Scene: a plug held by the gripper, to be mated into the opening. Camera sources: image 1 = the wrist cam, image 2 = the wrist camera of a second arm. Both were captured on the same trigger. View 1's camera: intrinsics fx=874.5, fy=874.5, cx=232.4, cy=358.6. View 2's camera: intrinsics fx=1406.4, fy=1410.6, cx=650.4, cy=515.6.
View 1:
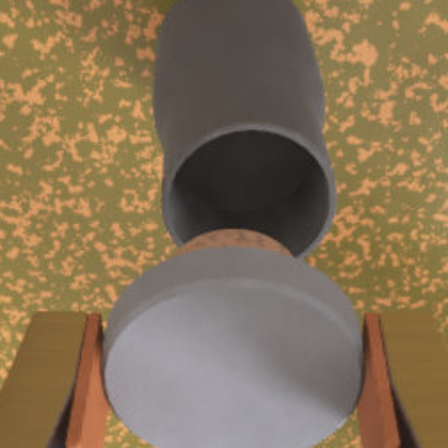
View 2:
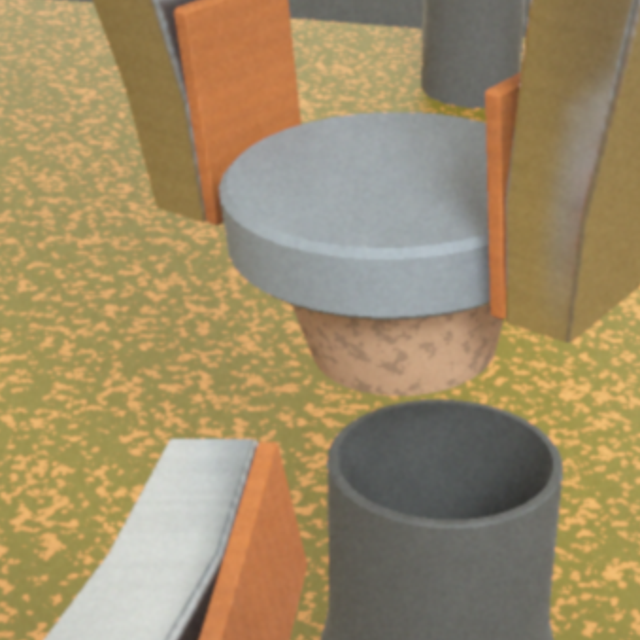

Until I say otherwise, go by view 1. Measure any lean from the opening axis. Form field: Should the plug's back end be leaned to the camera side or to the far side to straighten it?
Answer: The back end should be leaned 4° to the camera side.
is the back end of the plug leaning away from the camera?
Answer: yes
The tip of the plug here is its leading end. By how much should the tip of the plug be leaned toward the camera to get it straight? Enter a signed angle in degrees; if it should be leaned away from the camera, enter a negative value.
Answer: -4°
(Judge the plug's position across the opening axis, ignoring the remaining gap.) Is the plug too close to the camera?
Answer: No.
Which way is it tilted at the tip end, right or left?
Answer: right
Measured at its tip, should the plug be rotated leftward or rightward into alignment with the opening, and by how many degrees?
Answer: Leftward, 3°
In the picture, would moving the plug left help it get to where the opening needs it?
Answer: No
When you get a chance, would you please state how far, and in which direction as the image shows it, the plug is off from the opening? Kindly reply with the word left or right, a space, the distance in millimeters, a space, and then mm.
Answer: left 4.7 mm
